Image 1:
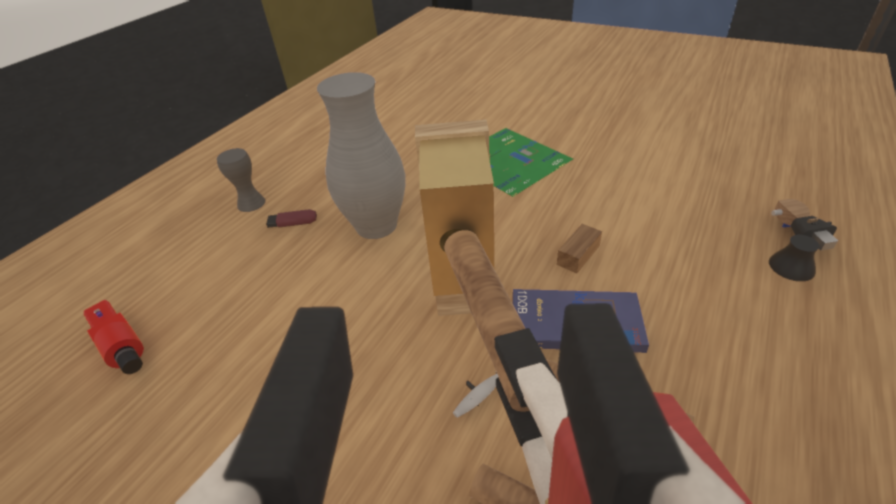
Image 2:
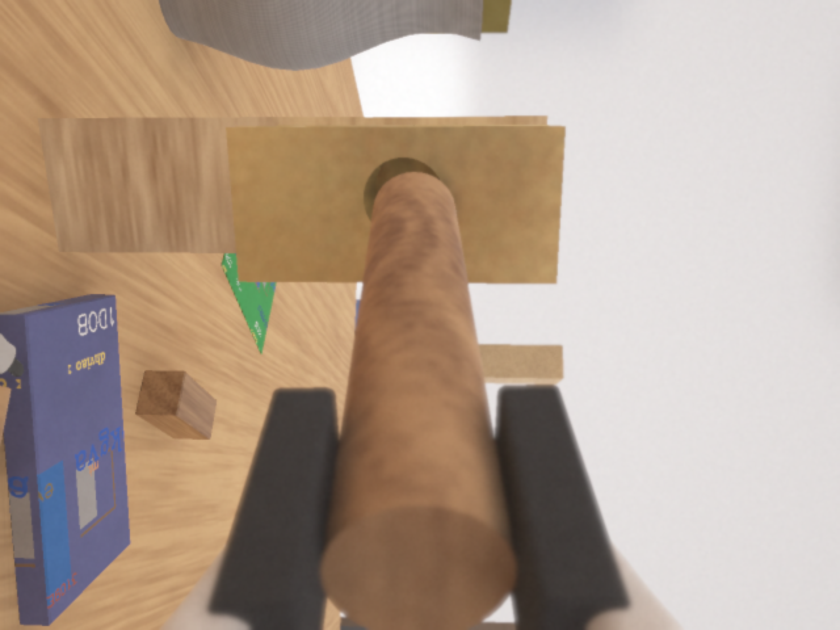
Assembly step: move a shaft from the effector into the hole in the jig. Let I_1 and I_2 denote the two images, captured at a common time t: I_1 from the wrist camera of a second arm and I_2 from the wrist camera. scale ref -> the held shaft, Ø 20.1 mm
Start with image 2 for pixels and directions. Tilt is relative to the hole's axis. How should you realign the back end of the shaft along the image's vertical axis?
Tilt it up

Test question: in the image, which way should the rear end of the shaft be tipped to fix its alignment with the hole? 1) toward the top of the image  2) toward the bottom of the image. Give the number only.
1

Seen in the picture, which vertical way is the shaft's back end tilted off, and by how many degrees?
Down, 13°

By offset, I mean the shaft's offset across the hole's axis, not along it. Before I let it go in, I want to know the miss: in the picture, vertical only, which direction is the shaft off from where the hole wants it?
Down

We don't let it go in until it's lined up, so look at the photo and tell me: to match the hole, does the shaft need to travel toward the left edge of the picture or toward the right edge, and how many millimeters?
Toward the left edge, 3 mm

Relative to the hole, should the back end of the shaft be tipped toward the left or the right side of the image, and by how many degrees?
Toward the left side, 3 degrees

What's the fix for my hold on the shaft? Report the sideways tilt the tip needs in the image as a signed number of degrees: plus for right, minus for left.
3°

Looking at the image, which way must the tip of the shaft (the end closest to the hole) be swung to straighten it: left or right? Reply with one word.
right
